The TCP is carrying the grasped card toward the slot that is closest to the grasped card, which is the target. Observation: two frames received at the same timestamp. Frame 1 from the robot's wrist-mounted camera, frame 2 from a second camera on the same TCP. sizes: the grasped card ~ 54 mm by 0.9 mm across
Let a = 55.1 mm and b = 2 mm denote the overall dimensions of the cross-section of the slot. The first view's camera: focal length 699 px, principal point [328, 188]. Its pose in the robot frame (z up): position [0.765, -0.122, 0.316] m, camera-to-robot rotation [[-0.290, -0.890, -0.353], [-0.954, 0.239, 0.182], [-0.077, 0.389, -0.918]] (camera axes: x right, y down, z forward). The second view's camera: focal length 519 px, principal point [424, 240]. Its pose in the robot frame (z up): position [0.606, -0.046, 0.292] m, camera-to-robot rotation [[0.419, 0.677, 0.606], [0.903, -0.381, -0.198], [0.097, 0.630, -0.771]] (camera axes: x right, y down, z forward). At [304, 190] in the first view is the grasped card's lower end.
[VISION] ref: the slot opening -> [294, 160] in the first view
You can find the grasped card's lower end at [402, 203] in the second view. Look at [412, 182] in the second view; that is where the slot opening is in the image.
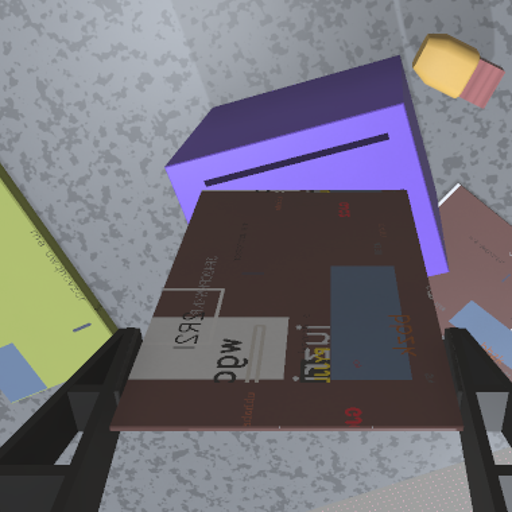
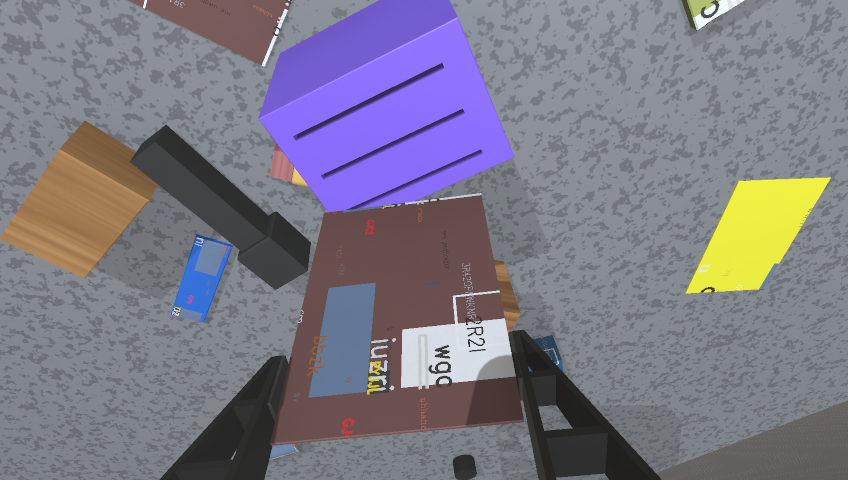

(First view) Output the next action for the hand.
Swing the grasped card's rear end 4.8° to the left, pivoting on its tip. Roll it 17.0° anticlockwise, as seen from its rear end. Move the grasped card 5.1 mm to the left and 1.1 mm toward the viewer. Then push it straight in.
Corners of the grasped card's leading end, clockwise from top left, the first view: [207, 189], [401, 189], [401, 192], [207, 192]
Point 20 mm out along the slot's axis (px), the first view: [285, 188]
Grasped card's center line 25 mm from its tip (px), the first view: [301, 236]
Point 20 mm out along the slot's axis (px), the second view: [417, 214]
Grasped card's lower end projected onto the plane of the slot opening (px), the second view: [399, 179]
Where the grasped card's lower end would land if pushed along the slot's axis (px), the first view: [310, 169]
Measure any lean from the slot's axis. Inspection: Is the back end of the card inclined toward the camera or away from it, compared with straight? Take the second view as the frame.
The back end is inclined 1.7° toward the camera.
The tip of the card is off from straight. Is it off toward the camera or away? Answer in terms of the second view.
away
